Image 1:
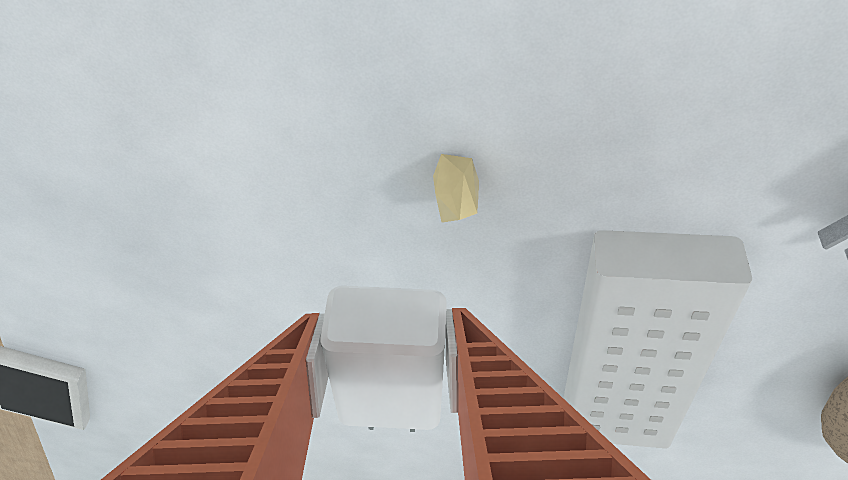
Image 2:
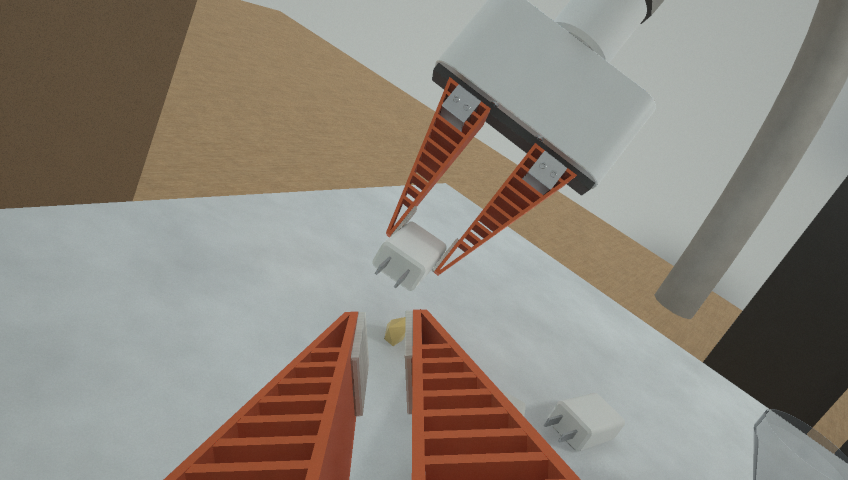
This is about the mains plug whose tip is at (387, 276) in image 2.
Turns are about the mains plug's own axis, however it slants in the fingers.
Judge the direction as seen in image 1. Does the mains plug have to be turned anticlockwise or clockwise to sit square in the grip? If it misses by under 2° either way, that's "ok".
anticlockwise

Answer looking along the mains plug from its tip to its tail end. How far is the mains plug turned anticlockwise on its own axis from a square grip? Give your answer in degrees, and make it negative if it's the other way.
4.7

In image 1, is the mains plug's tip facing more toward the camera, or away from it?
away

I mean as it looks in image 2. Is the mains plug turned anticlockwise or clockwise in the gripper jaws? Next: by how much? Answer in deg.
anticlockwise, 4.7°

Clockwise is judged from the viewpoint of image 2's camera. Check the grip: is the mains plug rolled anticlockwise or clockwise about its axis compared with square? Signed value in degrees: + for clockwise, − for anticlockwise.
-4.7
